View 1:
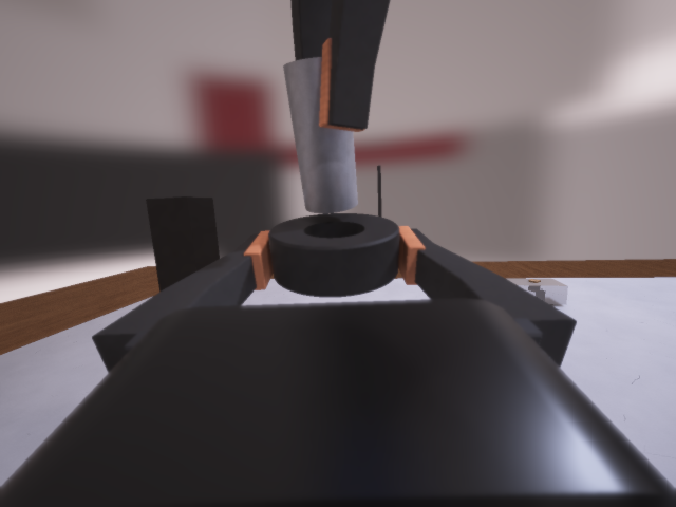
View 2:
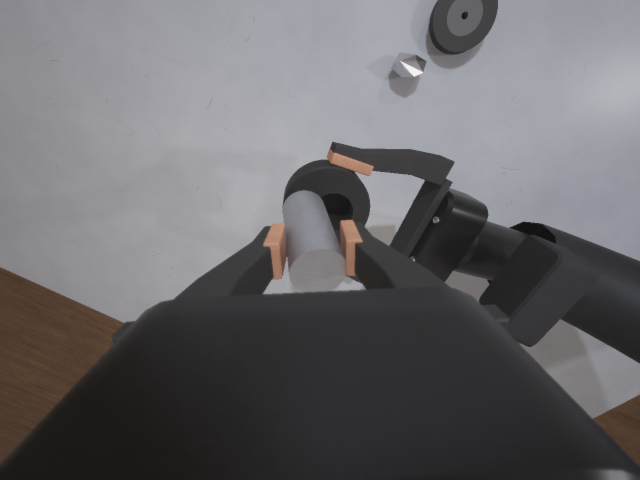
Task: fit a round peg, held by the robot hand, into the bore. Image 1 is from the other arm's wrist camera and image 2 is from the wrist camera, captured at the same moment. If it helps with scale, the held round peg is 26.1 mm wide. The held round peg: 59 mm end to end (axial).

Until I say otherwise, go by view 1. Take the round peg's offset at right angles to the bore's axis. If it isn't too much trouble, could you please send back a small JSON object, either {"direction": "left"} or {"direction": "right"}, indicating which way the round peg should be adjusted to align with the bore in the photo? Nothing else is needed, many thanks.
{"direction": "right"}
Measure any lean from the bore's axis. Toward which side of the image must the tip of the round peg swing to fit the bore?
Left
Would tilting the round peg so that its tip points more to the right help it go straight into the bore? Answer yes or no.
no
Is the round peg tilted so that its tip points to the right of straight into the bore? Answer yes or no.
yes
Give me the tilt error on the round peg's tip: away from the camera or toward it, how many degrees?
Away from the camera, 6°
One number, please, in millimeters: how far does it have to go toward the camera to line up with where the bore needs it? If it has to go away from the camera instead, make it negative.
+19.9 mm
